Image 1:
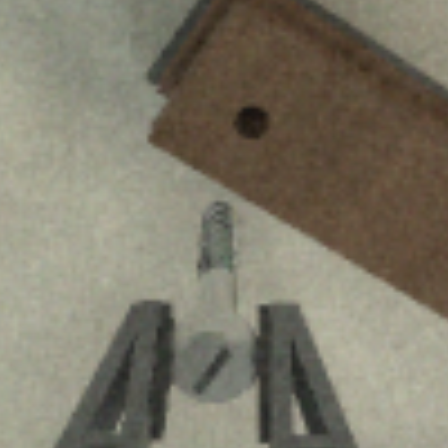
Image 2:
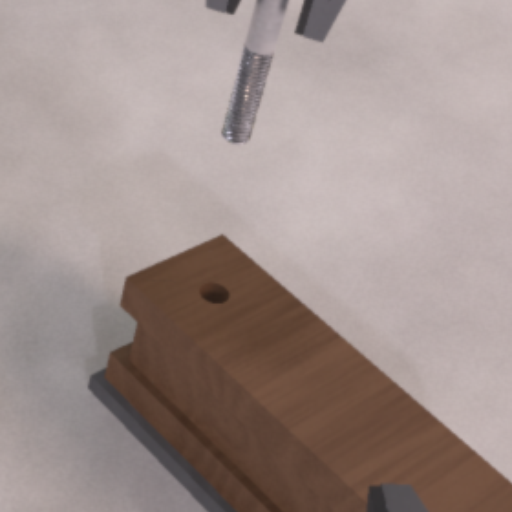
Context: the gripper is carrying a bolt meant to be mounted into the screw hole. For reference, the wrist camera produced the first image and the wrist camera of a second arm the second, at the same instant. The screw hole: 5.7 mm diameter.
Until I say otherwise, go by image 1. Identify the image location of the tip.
(221, 216)
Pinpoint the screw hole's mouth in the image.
(252, 122)
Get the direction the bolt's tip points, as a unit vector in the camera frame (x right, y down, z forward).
[0.06, -0.49, 0.87]
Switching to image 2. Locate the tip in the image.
(235, 136)
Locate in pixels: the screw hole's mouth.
(214, 293)
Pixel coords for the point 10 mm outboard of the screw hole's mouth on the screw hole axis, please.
(226, 252)
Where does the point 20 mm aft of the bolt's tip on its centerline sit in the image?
(264, 28)
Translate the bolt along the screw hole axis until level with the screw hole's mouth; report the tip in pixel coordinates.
(195, 282)
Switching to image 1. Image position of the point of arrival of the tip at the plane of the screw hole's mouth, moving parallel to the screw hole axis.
(226, 114)
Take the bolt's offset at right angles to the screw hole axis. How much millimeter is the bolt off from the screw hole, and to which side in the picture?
4 mm to the left
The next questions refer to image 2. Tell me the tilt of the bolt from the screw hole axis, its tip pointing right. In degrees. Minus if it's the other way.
0.0
